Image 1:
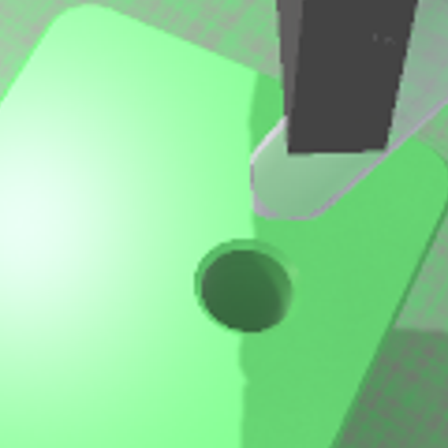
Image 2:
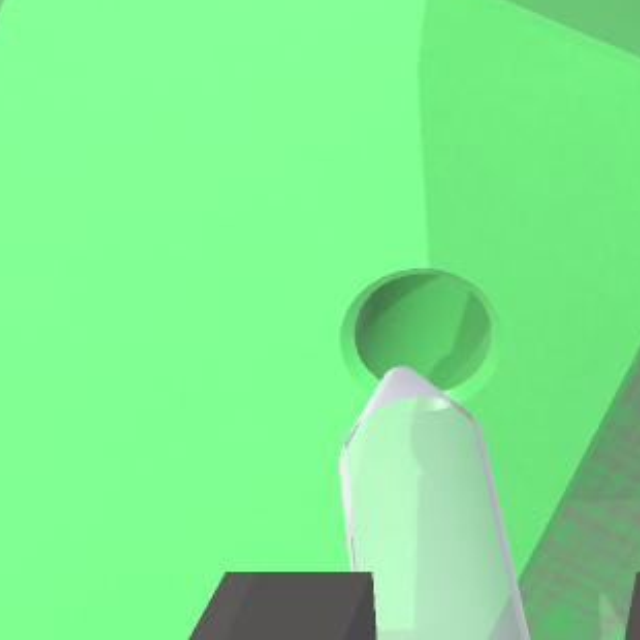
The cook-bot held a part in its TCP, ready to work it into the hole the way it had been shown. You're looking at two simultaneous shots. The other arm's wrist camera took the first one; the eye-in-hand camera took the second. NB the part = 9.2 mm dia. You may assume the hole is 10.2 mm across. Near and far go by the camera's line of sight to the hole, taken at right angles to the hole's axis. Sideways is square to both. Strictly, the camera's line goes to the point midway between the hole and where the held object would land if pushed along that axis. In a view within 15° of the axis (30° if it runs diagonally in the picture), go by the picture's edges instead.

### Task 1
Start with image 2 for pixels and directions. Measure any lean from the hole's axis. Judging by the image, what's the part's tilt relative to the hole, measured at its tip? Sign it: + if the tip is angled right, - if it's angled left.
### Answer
-13°
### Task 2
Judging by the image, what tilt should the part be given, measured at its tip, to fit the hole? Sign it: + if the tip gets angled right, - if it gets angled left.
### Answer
13°
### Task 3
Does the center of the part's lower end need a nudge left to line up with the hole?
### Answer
no
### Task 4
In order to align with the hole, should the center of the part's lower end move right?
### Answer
yes
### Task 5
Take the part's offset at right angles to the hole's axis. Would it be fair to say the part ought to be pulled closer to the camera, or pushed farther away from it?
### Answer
pushed
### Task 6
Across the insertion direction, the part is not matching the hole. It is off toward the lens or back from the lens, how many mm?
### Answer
Toward the lens, 4 mm.
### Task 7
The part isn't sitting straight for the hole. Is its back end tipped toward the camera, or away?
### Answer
Away
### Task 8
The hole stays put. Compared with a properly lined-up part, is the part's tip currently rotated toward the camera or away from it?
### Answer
The tip is rotated 3° toward the camera.
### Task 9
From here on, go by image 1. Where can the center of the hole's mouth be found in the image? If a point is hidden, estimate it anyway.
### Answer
[248, 286]
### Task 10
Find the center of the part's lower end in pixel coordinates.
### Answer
[263, 207]
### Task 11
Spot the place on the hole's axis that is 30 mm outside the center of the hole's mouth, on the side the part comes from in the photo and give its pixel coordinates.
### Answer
[296, 148]
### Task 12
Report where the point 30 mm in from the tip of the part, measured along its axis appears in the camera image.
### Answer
[394, 75]
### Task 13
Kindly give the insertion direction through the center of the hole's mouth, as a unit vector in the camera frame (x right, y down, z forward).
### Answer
[0.05, 0.43, 0.90]
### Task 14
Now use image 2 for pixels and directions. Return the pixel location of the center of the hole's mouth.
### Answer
[421, 340]
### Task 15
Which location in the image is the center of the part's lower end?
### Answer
[399, 380]
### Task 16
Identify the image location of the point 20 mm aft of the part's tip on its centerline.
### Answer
[434, 581]
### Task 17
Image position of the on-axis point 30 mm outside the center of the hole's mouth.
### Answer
[367, 596]
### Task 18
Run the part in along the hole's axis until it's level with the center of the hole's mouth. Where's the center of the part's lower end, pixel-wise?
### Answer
[418, 296]
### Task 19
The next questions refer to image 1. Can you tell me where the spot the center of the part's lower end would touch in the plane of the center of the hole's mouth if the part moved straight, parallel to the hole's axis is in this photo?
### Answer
[246, 256]
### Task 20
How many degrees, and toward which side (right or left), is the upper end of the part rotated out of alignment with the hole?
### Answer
13° to the right
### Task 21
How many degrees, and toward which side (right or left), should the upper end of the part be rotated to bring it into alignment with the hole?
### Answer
13° to the left
